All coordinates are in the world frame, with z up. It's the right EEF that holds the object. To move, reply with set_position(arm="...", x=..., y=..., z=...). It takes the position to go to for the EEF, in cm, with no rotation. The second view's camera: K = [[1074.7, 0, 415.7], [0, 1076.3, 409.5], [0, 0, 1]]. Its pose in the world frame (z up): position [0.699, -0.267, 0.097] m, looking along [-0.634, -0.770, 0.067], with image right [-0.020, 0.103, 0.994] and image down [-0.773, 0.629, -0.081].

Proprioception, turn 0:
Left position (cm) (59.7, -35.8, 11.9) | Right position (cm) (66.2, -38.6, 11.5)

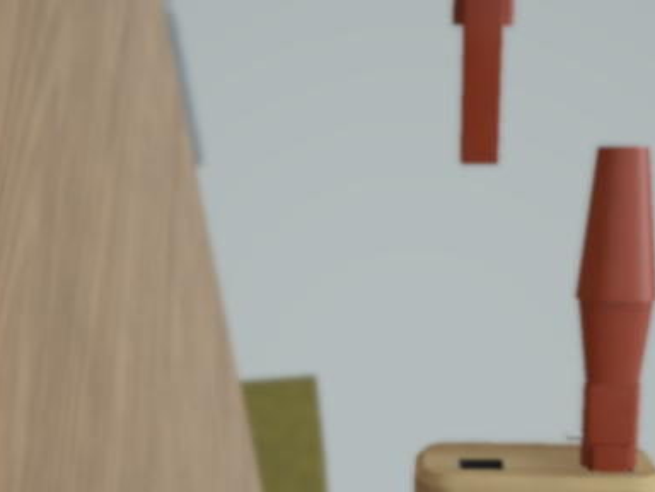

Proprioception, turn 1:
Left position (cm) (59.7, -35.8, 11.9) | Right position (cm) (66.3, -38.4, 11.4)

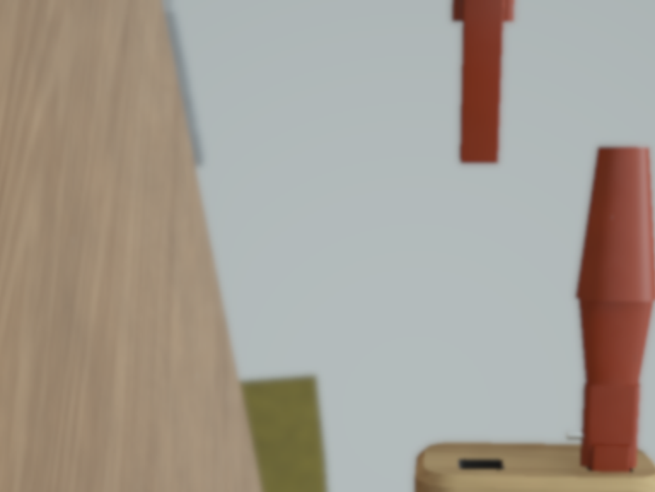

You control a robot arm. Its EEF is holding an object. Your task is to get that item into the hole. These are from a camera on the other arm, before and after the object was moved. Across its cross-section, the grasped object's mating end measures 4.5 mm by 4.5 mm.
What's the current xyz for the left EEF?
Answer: (59.7, -35.8, 11.9)
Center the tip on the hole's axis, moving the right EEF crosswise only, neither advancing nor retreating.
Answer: set_position(arm="right", x=66.3, y=-38.4, z=11.5)
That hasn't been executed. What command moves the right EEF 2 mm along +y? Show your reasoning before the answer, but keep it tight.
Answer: Now at (66.3, -38.4, 11.4)
Move by (0.0, 0.2, 0.0)
x: 66.3 + 0.0 = 66.3
y: -38.4 + 0.2 = -38.2
z: 11.4 + 0.0 = 11.4
Answer: set_position(arm="right", x=66.3, y=-38.2, z=11.4)
